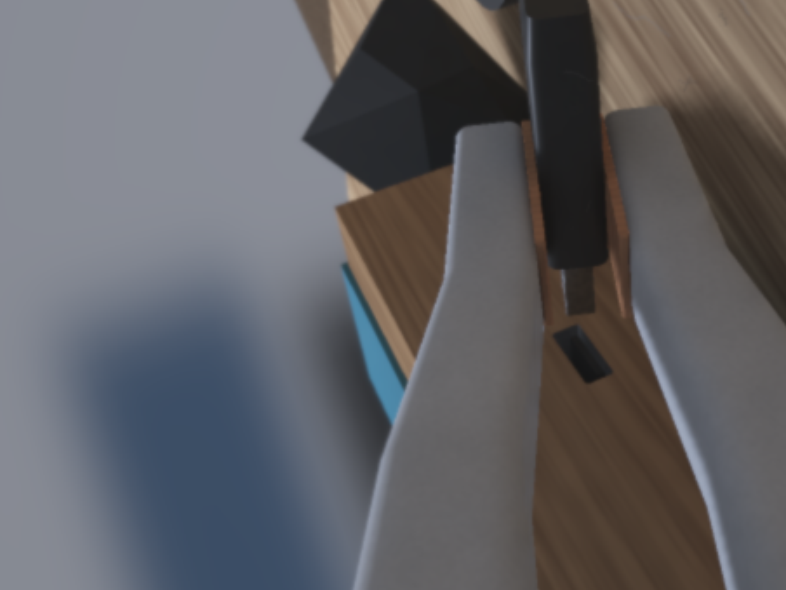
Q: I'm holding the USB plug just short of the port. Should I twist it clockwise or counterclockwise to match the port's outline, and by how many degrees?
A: Counterclockwise, 22 degrees.
